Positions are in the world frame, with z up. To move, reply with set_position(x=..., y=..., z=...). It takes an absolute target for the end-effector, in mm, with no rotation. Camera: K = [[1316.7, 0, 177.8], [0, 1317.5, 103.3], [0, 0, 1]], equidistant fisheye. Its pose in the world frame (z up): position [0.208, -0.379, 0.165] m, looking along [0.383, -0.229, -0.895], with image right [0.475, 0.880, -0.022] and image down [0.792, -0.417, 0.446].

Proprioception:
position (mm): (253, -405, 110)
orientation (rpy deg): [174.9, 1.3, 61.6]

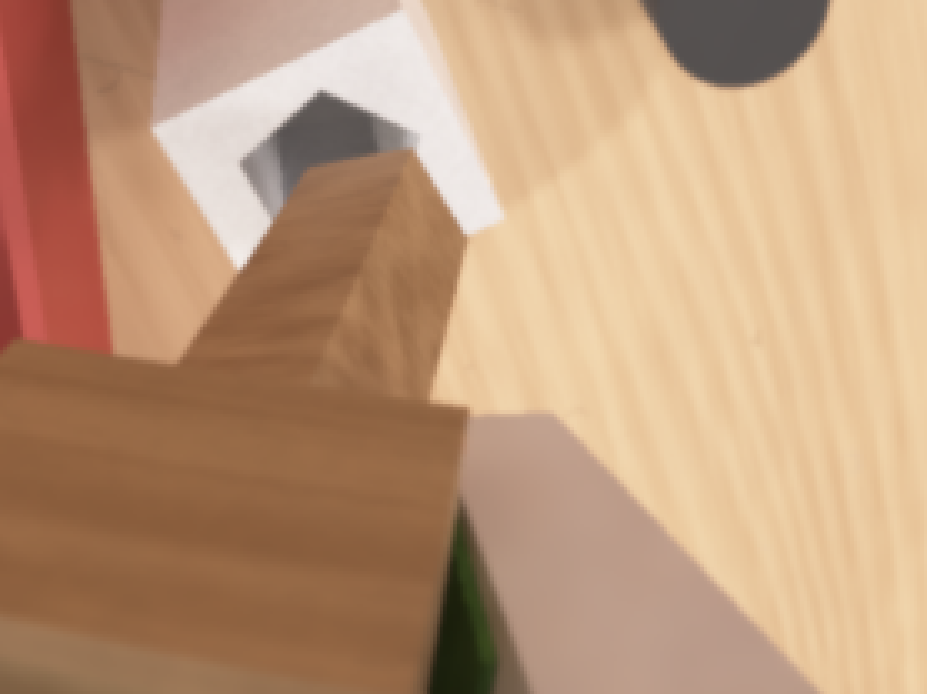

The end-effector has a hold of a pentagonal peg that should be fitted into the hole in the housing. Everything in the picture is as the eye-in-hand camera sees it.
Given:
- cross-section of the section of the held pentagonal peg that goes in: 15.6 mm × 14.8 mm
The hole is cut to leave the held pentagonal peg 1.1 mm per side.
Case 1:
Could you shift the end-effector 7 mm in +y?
set_position(x=253, y=-398, z=110)
